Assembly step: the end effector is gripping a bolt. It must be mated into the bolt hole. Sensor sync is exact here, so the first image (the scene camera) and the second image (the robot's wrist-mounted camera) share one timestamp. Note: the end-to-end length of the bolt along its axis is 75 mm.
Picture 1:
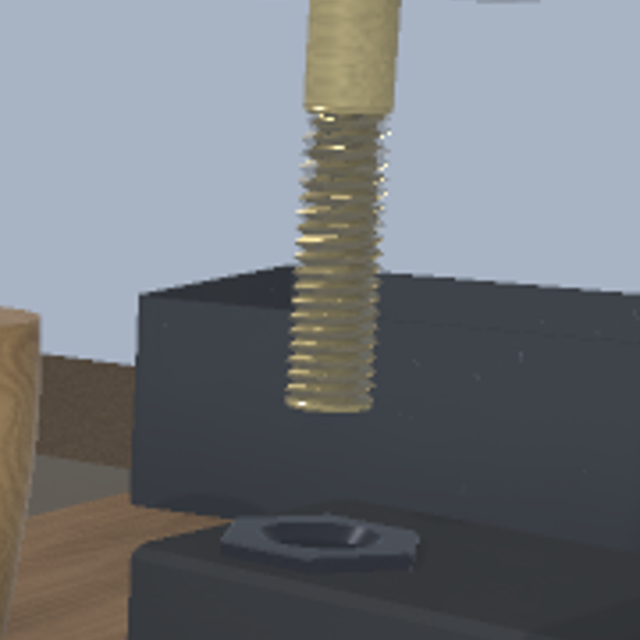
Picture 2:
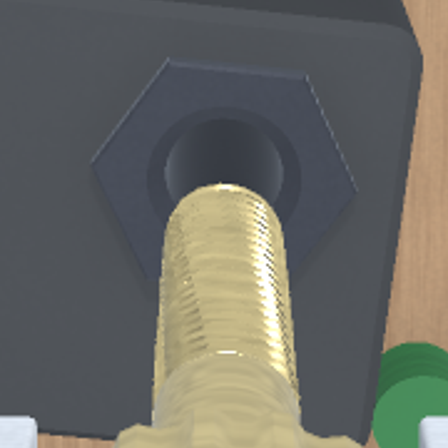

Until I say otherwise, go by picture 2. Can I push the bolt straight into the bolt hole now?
Yes. It's lined up and straight, so guide it straight in.

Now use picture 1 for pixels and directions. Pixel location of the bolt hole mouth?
(320, 535)

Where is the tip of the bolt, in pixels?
(328, 405)

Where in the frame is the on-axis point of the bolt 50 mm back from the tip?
(354, 16)

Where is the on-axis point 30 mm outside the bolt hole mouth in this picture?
(335, 313)

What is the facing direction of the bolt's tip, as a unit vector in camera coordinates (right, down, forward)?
[-0.03, 0.96, 0.27]

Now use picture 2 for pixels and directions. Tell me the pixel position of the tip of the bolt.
(223, 237)

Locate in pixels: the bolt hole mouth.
(224, 180)

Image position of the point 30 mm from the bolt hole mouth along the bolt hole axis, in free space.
(223, 288)

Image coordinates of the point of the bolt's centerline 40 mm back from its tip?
(226, 426)

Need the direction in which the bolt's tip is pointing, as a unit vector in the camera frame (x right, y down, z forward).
[-0.01, -0.28, 0.96]

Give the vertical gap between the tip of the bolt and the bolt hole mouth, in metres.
0.018 m

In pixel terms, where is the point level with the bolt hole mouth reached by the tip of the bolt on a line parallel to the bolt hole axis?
(224, 177)

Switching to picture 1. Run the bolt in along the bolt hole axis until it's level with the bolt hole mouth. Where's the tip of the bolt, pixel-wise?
(319, 535)
